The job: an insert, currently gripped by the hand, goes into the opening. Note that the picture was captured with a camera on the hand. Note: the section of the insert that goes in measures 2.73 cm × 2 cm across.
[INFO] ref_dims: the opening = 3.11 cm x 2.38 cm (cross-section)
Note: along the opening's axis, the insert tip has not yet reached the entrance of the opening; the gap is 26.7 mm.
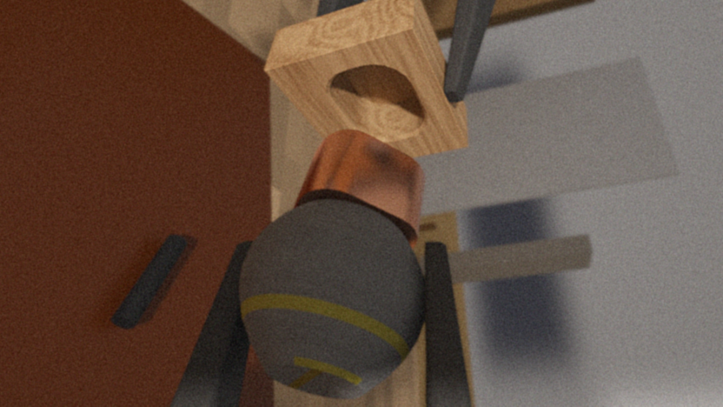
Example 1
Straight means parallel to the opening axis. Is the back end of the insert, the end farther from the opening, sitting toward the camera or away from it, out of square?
Toward the camera
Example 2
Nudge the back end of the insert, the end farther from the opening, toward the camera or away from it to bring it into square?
Away from it
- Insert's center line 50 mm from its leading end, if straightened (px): [346, 392]
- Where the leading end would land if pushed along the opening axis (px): [378, 89]
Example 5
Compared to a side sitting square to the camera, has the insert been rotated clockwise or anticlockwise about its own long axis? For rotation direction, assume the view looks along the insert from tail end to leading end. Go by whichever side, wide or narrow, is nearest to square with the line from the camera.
Clockwise
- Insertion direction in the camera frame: [0.02, -0.81, 0.59]
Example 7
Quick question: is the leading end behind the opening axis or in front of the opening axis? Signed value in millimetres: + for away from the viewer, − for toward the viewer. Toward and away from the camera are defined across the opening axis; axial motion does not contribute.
-7.4
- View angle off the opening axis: 48.1°
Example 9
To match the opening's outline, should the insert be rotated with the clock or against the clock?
with
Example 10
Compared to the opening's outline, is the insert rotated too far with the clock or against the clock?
against
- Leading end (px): [370, 167]
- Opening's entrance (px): [378, 107]
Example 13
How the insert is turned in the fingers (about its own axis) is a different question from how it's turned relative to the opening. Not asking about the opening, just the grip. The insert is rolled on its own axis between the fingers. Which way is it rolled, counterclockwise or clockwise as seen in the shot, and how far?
Clockwise, 32.4°
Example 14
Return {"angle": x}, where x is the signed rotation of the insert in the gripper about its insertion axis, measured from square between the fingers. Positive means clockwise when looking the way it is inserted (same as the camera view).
{"angle": 32.4}
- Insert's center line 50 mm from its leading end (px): [315, 378]
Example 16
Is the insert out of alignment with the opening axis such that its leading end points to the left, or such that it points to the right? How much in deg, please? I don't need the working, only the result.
Right, 6.1°
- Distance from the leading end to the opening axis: 7.4 mm
